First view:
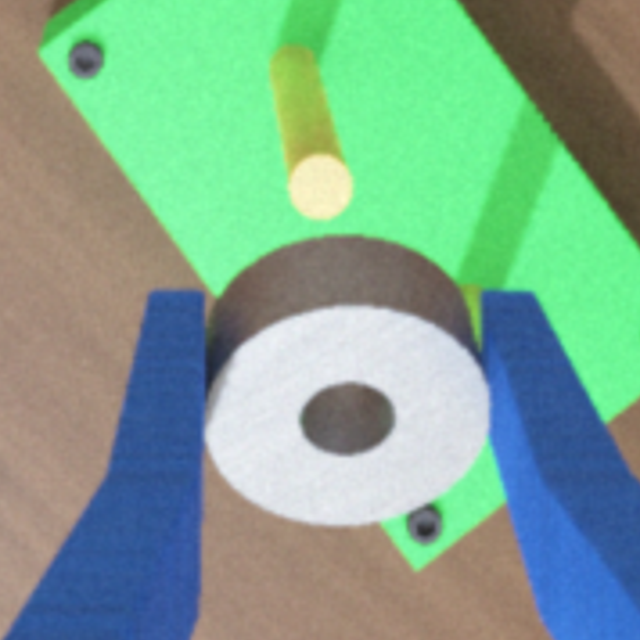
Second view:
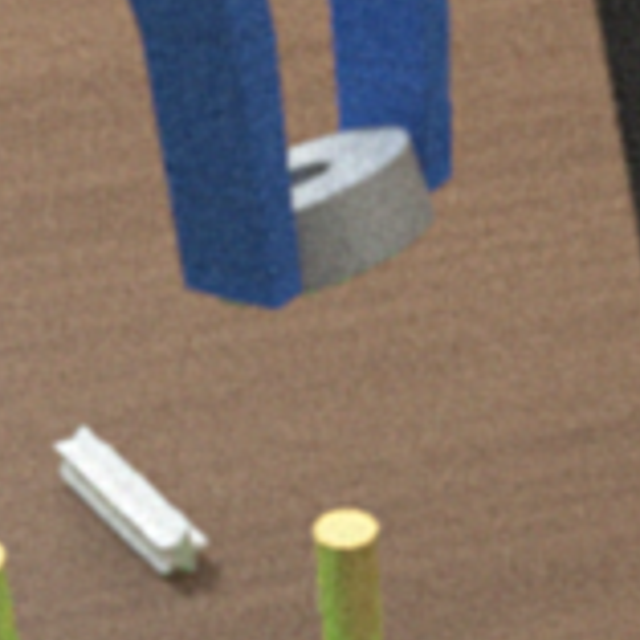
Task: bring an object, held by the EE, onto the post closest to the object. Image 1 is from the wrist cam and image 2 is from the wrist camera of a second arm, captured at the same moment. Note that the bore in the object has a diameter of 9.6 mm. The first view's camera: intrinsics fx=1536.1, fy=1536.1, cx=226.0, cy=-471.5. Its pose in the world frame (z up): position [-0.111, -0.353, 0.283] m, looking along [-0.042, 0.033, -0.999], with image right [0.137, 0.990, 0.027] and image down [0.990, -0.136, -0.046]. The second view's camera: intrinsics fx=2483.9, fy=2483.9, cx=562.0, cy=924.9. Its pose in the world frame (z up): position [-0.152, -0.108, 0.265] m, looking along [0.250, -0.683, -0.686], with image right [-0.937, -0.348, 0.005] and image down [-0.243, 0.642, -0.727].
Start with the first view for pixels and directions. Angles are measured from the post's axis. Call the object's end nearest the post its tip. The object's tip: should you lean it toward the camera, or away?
away
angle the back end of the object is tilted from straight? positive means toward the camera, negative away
-21°
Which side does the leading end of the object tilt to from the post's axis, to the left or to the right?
Right
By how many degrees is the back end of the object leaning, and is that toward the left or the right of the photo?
5°, toward the left.
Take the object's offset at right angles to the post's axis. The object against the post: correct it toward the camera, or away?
toward the camera
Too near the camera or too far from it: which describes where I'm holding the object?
Too far from it.
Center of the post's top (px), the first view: [320, 187]
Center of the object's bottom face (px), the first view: [338, 338]
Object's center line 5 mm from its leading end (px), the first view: [343, 379]
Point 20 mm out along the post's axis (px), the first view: [336, 253]
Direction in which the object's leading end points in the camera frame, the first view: [-0.02, -0.32, 0.95]
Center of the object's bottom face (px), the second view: [324, 254]
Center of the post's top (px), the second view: [345, 528]
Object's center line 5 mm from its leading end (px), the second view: [309, 214]
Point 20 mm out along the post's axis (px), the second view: [336, 391]
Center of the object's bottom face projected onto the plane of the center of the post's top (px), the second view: [342, 519]
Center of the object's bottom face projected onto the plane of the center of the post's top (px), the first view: [309, 198]
